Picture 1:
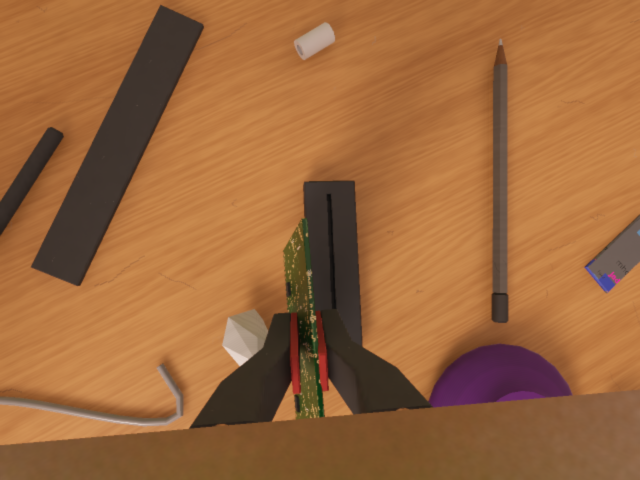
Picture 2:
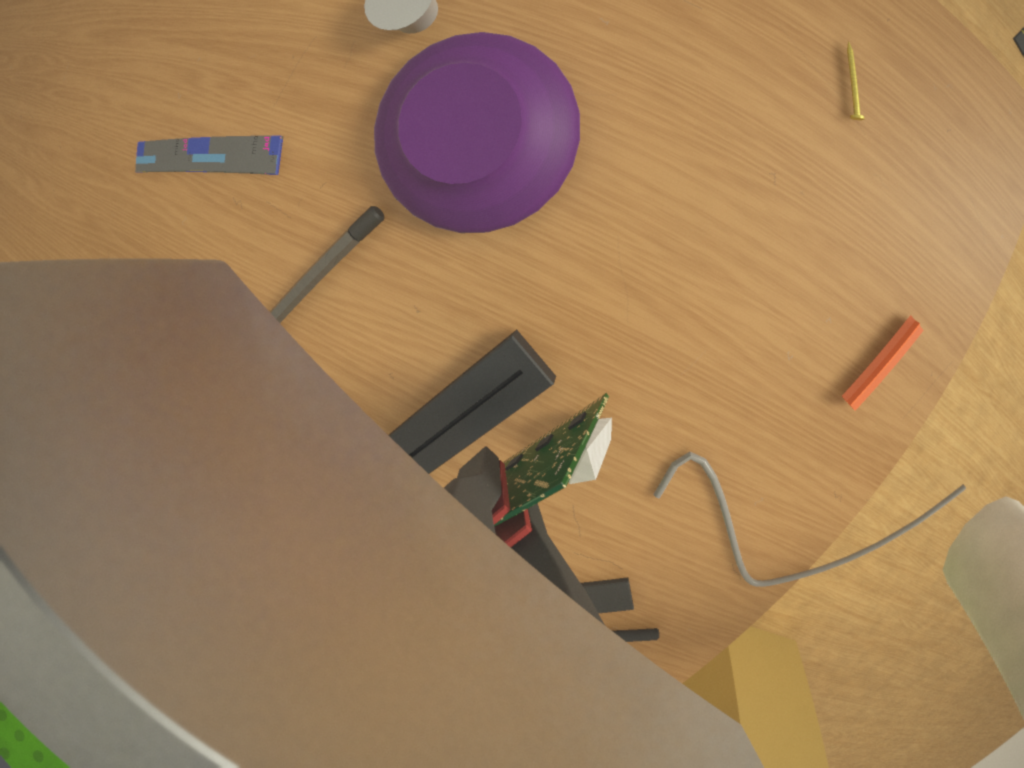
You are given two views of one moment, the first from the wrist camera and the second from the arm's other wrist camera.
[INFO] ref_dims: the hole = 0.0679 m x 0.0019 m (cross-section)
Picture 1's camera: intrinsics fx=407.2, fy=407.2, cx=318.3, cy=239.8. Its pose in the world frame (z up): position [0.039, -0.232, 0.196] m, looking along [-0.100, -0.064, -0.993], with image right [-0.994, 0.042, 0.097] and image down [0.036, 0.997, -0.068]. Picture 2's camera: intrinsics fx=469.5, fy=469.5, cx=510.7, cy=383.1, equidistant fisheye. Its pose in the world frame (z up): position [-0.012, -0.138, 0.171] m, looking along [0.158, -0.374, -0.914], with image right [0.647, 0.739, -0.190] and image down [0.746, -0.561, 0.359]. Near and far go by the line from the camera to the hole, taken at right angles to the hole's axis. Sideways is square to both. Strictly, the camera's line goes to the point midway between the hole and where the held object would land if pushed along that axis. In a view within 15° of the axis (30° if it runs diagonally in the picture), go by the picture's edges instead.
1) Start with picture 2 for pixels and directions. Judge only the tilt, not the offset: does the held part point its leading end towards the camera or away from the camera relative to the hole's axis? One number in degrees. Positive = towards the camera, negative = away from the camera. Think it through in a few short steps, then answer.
Leading end at (533, 444)
20 mm back along its center line: (513, 472)
If it were straight, that would be at (524, 473)
The difference has a component of 4.6 px away from the camera
At about 2.62 px/mm, that's 4.6 / 2.62 = 1.8 mm
Its rear end leans asin(1.8 / 20) = 5° that way, so its leading end points towards the camera
Final answer: 5

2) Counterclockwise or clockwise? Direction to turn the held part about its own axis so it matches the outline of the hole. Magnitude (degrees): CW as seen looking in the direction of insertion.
clockwise, 2°

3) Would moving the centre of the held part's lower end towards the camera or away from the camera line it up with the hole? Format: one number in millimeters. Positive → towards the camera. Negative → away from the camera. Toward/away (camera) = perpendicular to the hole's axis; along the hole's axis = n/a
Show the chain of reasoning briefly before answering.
Leading end at (533, 444), hole at (457, 420)
Gap along the axis ≈ 16.6 mm
Pushed straight in, it lands at (540, 423)
Its miss has a component of 33.5 px towards the camera
Scale that way ≈ 2.23 px/mm
Offset = 33.5 / 2.23 = 15.0 mm
Final answer: -15.0

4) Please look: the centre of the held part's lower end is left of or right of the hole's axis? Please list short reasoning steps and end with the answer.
Leading end at (533, 444), hole at (457, 420)
Gap along the axis ≈ 16.6 mm
Pushed straight in, it lands at (540, 423)
Its miss has a component of 75.3 px right
Scale that way ≈ 2.55 px/mm
Offset = 75.3 / 2.55 = 29.5 mm
Final answer: right

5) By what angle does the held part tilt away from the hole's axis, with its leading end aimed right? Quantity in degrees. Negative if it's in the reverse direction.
9

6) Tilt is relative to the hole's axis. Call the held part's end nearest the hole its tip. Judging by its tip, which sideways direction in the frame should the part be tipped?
Left
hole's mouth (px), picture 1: (332, 266)
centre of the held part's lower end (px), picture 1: (290, 331)
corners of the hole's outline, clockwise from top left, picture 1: (327, 195), (331, 195), (337, 338), (333, 339)
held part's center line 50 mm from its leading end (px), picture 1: (312, 331)
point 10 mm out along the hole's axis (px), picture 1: (335, 266)
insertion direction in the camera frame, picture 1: [-0.10, 0.07, 0.99]
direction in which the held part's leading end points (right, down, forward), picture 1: [-0.19, 0.21, 0.96]
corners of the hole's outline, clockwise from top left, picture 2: (404, 458), (517, 371), (521, 375), (407, 461)
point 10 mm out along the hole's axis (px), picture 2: (450, 431)
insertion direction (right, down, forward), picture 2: [0.19, -0.36, 0.91]
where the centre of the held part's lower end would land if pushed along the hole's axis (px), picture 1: (289, 325)

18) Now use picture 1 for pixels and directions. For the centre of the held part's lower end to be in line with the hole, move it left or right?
right

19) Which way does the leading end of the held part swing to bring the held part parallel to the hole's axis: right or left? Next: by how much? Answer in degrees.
right, 6°

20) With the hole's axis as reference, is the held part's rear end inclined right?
yes
